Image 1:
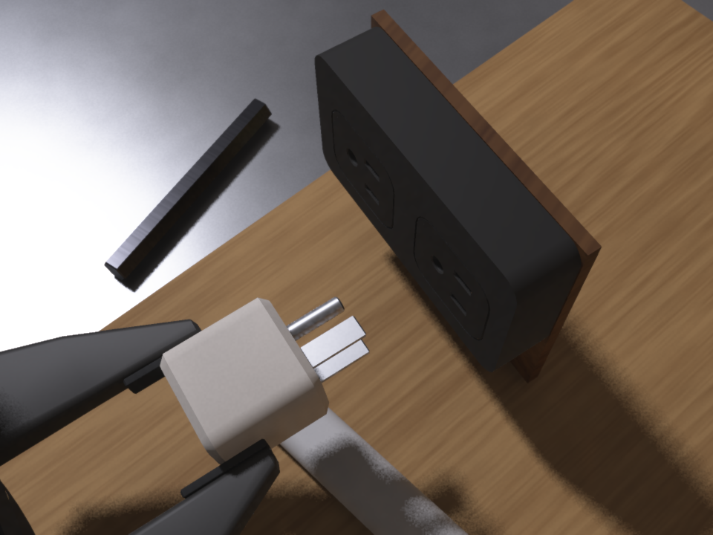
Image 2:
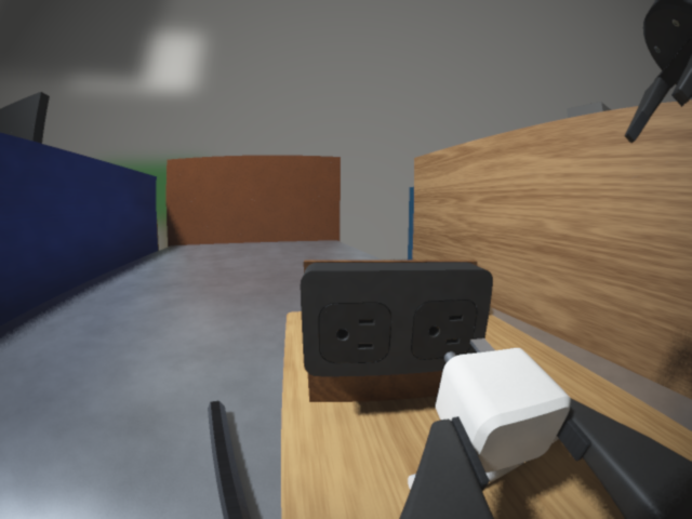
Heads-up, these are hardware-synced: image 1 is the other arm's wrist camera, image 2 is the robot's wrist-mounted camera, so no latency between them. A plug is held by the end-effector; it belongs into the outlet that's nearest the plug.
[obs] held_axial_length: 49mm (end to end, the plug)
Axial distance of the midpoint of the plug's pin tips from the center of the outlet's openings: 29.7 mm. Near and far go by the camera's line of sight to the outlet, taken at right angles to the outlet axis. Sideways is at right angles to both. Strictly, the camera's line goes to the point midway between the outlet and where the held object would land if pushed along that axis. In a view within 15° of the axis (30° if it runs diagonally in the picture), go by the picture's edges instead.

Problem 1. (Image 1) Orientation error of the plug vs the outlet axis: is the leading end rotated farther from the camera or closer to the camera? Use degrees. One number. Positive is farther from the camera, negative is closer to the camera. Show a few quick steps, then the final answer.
If it were straight, the plug would be seen about 78° from end-on
It's seen about 82° from end-on
Its tail end leans 82 - 78 = 4° farther from the camera, so its leading end points closer to the camera
Final answer: -4
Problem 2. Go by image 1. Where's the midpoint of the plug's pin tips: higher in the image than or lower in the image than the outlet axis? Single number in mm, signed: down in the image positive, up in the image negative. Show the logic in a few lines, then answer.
Leading end at [352, 319], outlet at [449, 279]
Gap along the axis ≈ 29.7 mm
Pushed straight in, it lands at [442, 266]
Its miss has a component of 15.1 px up in the image
Scale that way ≈ 3.59 px/mm
Offset = 15.1 / 3.59 = 4.2 mm
Final answer: -4.2
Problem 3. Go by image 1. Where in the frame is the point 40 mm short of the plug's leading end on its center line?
[223, 398]
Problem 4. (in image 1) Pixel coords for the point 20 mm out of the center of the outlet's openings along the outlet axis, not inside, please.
[389, 315]
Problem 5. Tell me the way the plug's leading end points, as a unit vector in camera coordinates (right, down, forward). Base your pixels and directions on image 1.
[0.84, -0.51, 0.17]
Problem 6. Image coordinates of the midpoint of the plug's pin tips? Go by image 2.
[462, 355]
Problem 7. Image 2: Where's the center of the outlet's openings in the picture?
[445, 330]
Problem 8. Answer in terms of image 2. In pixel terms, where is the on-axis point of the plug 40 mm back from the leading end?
[508, 423]
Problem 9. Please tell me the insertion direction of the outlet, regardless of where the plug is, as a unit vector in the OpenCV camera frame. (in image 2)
[-0.04, -0.16, 0.99]
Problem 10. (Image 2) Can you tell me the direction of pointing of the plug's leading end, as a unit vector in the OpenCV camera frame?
[-0.03, -0.23, 0.97]
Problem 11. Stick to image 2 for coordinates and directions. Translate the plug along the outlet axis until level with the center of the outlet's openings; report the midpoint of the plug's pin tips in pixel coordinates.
[438, 327]
